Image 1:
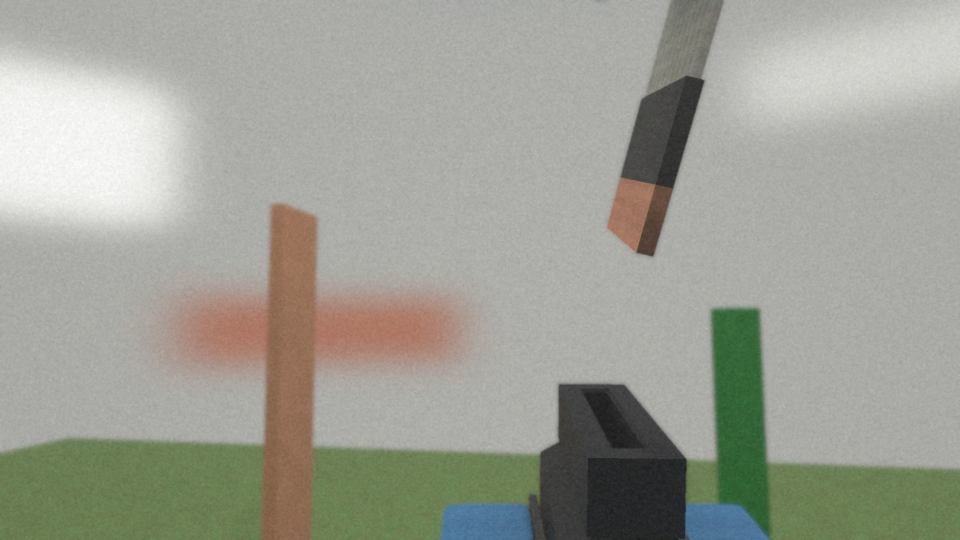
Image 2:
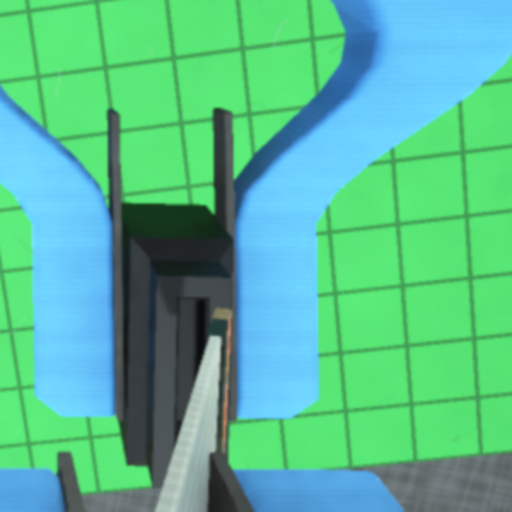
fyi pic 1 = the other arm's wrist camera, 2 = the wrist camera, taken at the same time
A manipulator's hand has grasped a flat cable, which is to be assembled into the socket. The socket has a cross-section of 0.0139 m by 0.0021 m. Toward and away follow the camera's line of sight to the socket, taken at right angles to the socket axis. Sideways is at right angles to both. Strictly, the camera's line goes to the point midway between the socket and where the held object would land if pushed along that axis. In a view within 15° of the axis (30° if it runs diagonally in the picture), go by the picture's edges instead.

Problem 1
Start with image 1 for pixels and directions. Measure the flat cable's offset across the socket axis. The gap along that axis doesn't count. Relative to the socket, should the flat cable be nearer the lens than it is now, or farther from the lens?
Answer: Farther

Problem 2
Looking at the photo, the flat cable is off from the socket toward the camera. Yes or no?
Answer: Yes

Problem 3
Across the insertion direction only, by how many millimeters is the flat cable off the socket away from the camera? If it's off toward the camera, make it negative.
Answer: -3.7 mm

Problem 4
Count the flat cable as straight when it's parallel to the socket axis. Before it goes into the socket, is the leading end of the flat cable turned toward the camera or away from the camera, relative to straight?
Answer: away

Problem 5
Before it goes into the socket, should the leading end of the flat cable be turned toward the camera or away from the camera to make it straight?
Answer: toward

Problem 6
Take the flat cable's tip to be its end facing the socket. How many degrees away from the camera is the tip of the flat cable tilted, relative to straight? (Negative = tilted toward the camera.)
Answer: 5°

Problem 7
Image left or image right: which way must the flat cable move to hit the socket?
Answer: Image left

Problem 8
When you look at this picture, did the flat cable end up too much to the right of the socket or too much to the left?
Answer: right

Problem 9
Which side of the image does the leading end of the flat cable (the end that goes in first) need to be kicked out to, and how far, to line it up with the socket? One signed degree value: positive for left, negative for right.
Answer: -14°

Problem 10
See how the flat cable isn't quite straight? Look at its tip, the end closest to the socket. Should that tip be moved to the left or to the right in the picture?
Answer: Right

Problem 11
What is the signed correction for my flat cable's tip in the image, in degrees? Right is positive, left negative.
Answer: 14°
